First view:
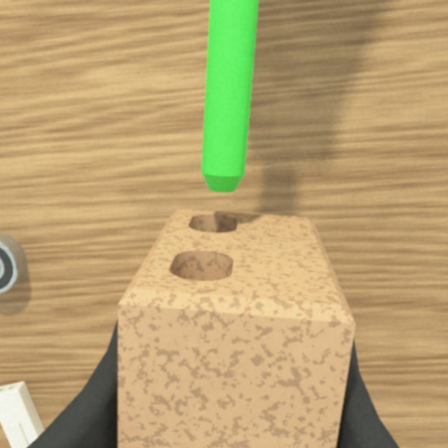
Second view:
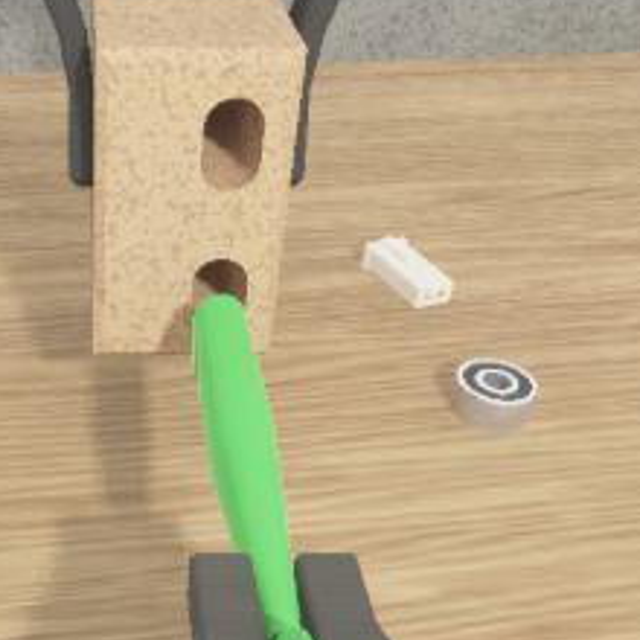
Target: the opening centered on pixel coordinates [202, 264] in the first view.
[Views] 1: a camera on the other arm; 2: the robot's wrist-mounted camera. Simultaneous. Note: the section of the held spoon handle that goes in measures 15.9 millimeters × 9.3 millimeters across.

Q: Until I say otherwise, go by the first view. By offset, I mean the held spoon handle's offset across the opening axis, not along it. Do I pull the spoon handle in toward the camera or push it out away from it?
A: Pull it in toward the camera, 31.0 mm.

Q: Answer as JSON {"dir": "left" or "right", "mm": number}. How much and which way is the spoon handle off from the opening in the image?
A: {"dir": "right", "mm": 3.0}
